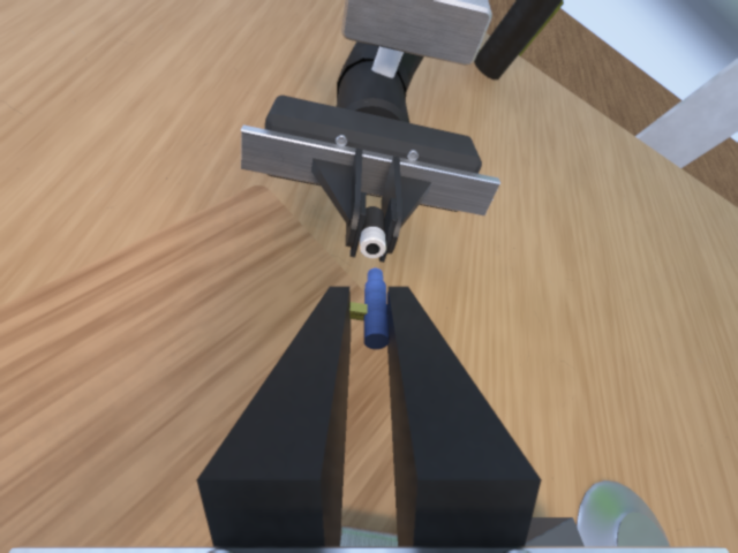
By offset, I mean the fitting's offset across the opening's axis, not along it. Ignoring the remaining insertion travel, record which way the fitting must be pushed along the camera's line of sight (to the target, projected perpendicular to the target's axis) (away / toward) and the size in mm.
Away, 1.1 mm

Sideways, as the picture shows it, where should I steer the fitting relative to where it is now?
Further left
